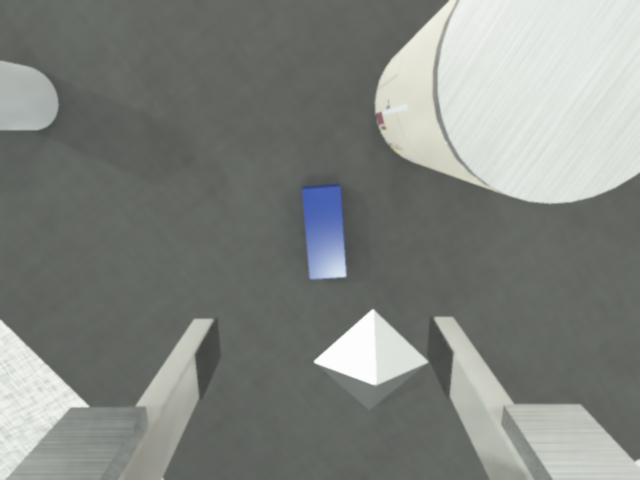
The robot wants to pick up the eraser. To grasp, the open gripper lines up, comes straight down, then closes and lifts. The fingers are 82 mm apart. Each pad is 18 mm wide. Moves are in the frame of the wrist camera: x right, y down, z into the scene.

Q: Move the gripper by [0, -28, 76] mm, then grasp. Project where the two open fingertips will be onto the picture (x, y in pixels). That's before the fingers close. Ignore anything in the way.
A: [252, 258] and [392, 257]

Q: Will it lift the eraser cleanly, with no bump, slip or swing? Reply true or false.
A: true

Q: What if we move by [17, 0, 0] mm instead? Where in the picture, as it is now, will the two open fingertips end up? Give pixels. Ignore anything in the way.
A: [263, 337] and [472, 335]

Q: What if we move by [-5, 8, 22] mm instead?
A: [221, 343] and [404, 341]

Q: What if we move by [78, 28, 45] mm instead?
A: [395, 371] and [558, 370]

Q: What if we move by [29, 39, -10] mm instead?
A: [290, 449] and [513, 448]

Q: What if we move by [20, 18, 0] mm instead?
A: [271, 382] and [480, 381]

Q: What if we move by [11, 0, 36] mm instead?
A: [261, 319] and [431, 317]

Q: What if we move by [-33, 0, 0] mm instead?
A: [136, 337] and [344, 336]
